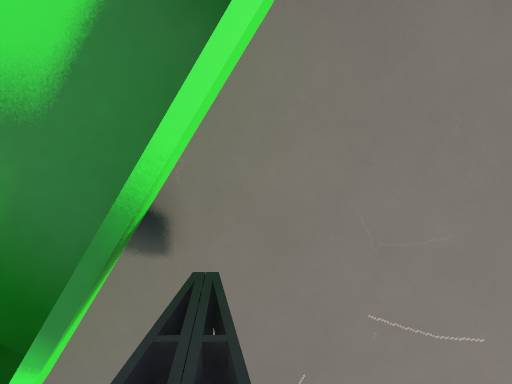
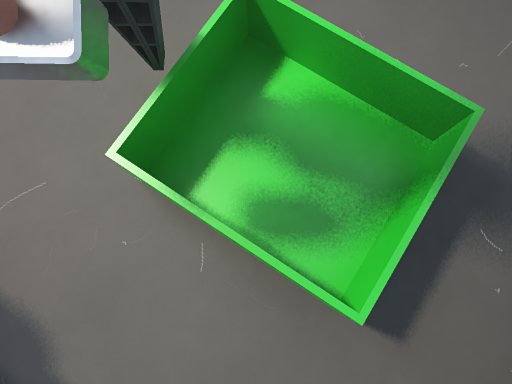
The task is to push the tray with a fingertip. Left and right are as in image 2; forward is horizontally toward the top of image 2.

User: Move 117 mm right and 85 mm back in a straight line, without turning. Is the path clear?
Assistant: No
